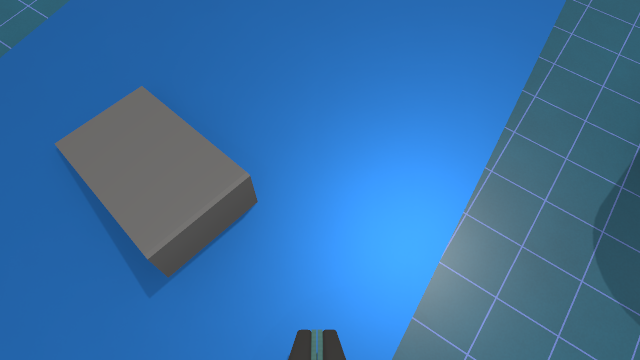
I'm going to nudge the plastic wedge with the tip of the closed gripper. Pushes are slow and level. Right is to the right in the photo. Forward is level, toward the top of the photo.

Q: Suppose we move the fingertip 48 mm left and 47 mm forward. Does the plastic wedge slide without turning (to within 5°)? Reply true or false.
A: true

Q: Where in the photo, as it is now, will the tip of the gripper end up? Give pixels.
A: (187, 202)
